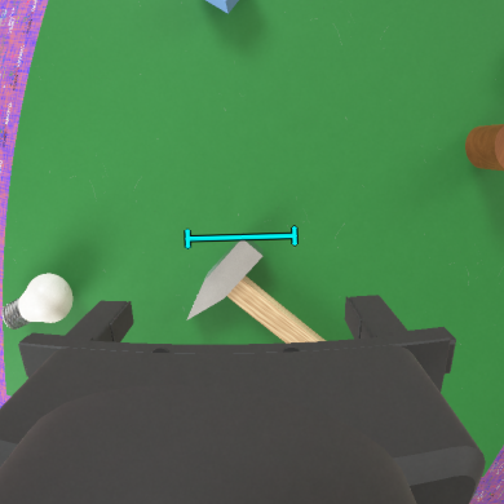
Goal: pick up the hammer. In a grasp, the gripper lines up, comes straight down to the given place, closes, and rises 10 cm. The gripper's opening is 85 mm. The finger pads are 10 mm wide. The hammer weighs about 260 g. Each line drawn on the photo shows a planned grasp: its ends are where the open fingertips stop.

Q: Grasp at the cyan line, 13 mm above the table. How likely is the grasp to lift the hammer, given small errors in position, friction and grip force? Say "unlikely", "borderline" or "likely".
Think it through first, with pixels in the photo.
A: Open fingertips: [187, 238] and [294, 235]
Way in: clear.
The fingers overlap it by 8 mm from their tips.
They meet a corner or a slope.
That's too steep for friction to hold.
Answer: unlikely
